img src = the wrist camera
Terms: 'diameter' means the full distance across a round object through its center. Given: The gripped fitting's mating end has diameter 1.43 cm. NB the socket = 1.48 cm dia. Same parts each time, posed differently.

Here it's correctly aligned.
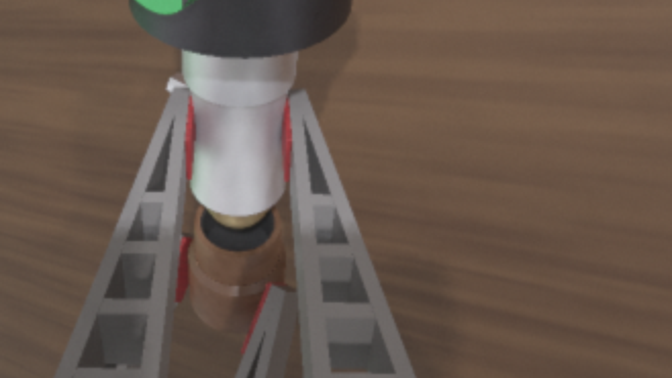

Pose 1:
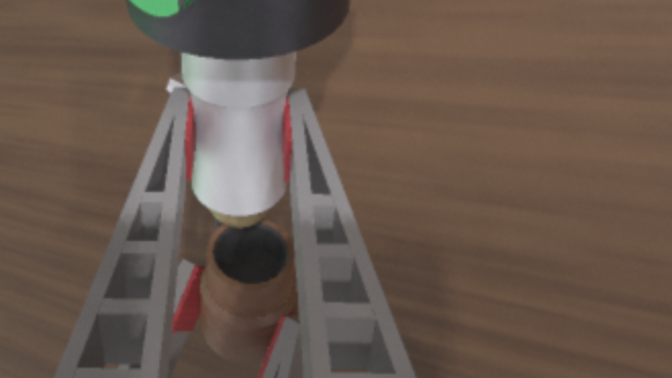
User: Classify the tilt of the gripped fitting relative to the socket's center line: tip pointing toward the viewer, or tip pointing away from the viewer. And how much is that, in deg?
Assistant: 0°
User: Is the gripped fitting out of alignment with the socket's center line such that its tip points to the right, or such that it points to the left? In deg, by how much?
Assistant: 1° right
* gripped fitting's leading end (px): [239, 205]
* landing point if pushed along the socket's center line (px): [239, 233]
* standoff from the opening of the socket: 8.3 mm

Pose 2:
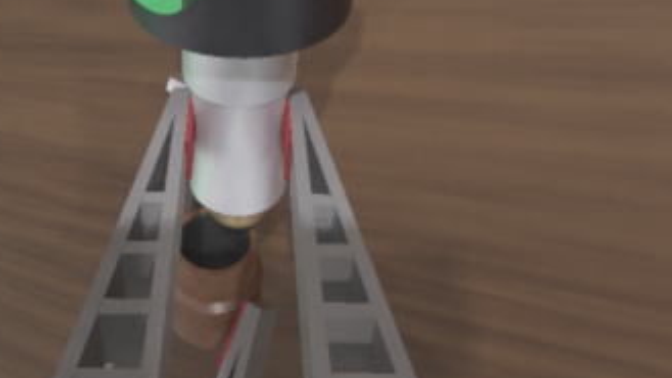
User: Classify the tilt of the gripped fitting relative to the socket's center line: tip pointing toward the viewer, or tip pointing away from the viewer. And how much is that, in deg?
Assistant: 0°
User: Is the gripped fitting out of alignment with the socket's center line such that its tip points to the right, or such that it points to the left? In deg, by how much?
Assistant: 0°
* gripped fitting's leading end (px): [237, 206]
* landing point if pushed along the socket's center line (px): [237, 239]
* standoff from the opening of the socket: 10.1 mm

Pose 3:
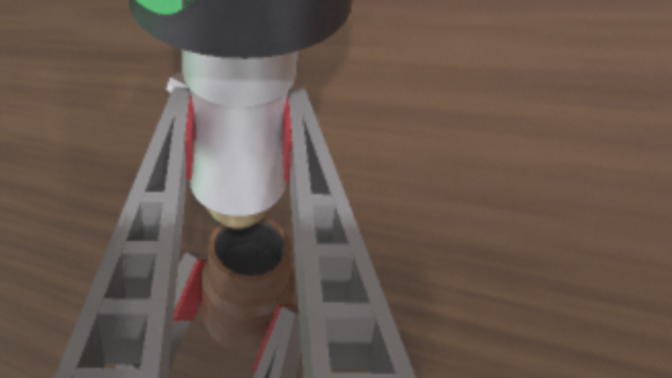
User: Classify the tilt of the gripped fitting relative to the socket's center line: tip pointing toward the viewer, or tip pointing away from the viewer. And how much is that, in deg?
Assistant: 0°
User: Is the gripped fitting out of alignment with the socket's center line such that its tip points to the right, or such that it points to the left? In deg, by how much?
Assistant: 1° right
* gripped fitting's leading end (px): [237, 206]
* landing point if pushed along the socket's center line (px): [236, 257]
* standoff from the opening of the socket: 16.0 mm

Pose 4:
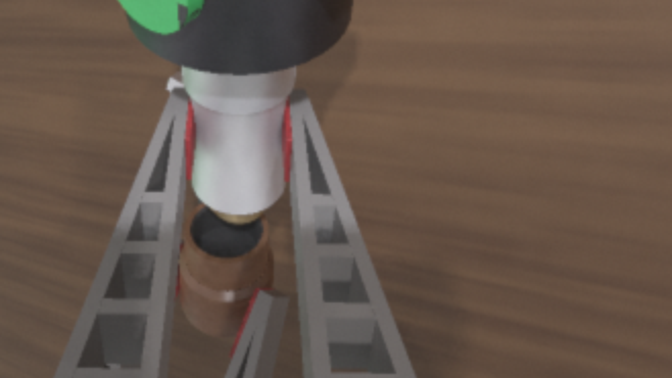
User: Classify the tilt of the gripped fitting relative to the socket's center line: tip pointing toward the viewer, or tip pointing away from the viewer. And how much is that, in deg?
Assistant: 4° away
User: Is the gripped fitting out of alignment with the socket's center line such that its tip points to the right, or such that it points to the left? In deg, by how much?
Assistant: 1° right
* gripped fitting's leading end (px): [239, 201]
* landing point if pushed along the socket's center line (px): [238, 230]
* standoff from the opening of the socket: 8.9 mm

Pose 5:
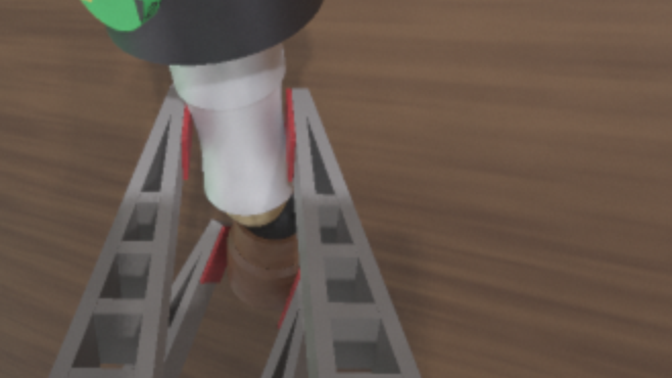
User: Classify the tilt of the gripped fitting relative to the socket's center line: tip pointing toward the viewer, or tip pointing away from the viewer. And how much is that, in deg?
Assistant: 0°
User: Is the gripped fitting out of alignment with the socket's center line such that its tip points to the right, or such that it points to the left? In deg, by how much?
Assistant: 9° right
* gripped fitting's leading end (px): [256, 204]
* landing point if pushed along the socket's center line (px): [254, 258]
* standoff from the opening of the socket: 17.7 mm

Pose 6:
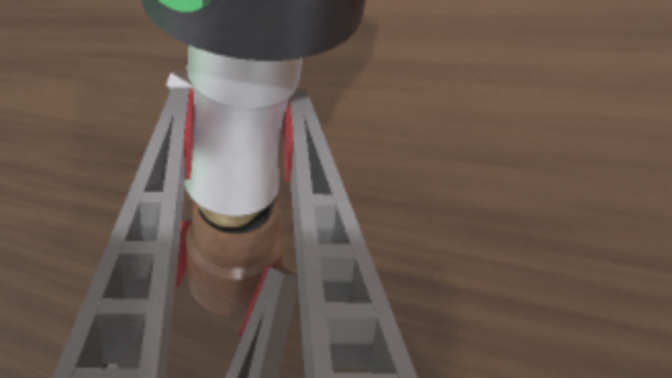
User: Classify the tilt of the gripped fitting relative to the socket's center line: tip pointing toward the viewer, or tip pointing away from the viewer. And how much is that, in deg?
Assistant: 0°
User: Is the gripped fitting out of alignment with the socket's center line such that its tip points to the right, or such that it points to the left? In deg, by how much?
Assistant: 4° left
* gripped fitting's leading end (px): [228, 205]
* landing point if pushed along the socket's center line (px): [228, 208]
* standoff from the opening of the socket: 0.9 mm

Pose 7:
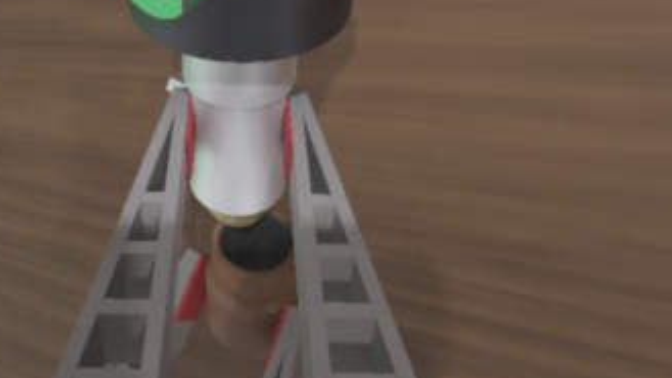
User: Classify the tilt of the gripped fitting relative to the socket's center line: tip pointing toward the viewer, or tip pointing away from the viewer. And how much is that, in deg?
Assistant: 1° away
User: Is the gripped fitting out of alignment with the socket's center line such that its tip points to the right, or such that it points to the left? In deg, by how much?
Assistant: 0°
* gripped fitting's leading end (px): [237, 205]
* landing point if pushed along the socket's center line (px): [237, 226]
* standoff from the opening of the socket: 6.3 mm
